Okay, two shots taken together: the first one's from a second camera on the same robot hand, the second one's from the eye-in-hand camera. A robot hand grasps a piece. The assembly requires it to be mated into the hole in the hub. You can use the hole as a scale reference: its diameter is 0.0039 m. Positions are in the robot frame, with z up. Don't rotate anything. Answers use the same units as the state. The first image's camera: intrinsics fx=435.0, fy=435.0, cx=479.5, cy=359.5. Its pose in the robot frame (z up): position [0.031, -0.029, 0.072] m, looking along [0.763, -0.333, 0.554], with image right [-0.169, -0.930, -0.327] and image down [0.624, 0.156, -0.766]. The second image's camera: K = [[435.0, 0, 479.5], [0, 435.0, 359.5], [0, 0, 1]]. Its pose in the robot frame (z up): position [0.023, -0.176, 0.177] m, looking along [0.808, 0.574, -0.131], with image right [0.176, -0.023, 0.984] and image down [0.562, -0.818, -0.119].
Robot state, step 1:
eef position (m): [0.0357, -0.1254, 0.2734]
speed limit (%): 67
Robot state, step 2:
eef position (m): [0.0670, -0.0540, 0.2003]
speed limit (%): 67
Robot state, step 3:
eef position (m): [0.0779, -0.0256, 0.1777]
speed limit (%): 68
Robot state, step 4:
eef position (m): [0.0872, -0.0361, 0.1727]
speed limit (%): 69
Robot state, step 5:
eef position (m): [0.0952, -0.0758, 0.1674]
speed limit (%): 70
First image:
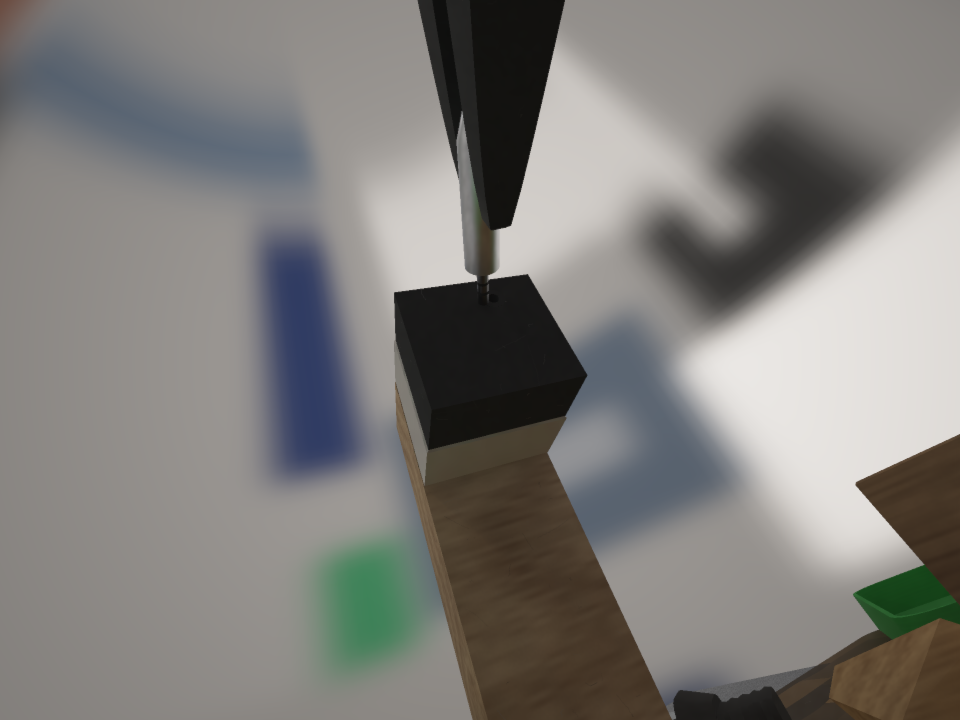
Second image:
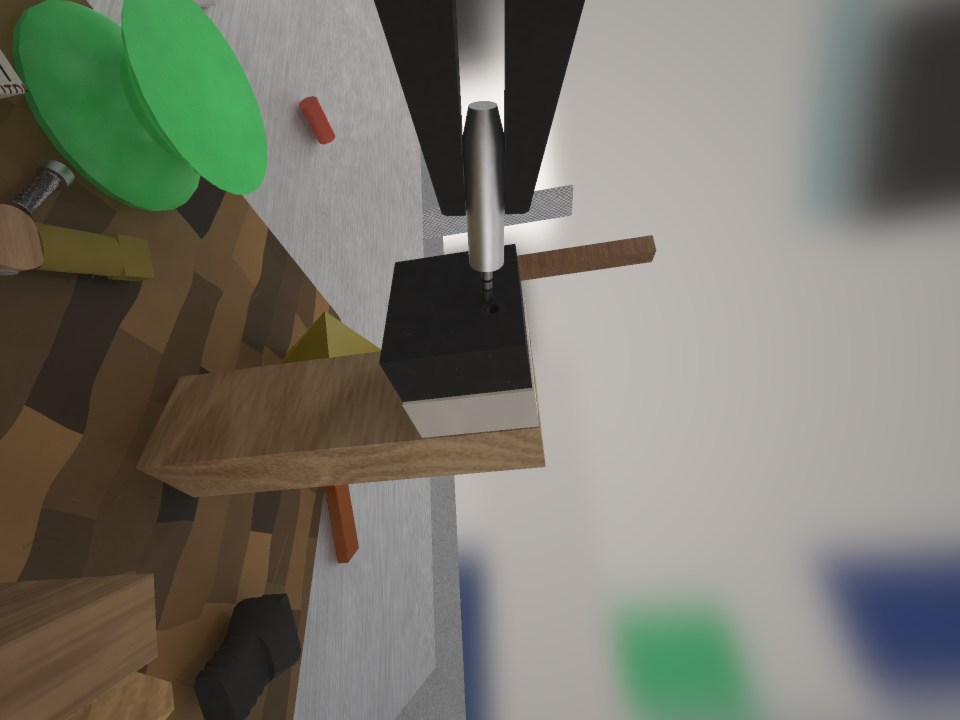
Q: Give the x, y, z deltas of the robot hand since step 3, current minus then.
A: [0.0173, -0.0502, -0.0103]

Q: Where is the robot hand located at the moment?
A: [0.0952, -0.0758, 0.1674]

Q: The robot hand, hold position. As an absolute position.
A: [0.0952, -0.0758, 0.1674]

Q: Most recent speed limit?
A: 70%

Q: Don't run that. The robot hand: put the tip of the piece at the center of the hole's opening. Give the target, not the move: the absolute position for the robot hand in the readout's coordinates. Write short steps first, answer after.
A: Now at [0.0952, -0.0758, 0.1674]
Move by [0.0002, -0.0041, 0.0018]
x: 0.0952 + 0.0002 = 0.0954
y: -0.0758 - 0.0041 = -0.0799
z: 0.1674 + 0.0018 = 0.1692
So: [0.0954, -0.0799, 0.1692]
